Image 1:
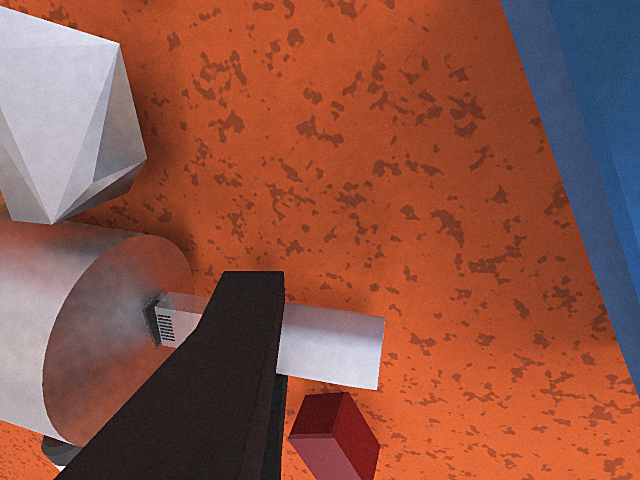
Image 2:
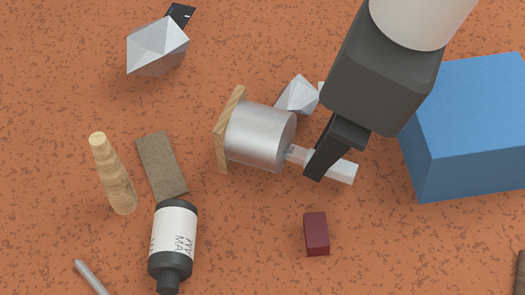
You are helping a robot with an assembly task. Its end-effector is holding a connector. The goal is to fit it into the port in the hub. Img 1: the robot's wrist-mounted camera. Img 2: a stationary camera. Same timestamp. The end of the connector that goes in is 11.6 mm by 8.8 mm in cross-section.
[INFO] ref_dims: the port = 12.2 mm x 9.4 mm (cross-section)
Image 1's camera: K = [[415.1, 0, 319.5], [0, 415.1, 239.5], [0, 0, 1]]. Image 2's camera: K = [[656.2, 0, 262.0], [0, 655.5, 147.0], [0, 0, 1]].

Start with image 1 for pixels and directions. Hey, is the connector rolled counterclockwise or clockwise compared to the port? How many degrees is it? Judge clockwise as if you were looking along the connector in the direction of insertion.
clockwise, 5°
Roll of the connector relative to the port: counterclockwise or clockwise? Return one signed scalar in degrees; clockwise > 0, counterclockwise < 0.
5
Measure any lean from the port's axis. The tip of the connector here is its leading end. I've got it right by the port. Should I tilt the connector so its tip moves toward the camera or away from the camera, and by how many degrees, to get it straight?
Tip away from the camera, 4°
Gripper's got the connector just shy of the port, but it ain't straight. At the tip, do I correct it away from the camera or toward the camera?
Away
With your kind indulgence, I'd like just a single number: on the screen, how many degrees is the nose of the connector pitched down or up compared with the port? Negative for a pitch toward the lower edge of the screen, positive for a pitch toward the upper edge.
-3°
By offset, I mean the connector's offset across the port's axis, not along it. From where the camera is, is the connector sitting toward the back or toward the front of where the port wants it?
front
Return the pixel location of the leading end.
(165, 318)
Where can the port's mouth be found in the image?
(160, 319)
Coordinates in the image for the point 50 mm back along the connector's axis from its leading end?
(365, 350)
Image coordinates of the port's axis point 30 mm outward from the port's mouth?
(270, 344)
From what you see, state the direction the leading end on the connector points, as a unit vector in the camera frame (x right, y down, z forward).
[-0.98, -0.11, 0.19]
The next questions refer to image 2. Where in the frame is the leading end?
(288, 151)
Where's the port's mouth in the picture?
(285, 151)
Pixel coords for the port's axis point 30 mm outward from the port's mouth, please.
(323, 162)
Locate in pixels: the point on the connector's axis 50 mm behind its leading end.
(350, 173)
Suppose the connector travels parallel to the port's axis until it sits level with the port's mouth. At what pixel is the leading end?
(286, 150)
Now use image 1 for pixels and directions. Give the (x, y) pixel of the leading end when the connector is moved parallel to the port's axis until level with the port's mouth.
(159, 316)
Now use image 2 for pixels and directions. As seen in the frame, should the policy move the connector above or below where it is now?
Below
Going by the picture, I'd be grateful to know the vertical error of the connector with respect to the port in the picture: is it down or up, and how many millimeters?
Up, 1 mm
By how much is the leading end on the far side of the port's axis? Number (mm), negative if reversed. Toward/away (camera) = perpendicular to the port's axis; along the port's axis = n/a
0
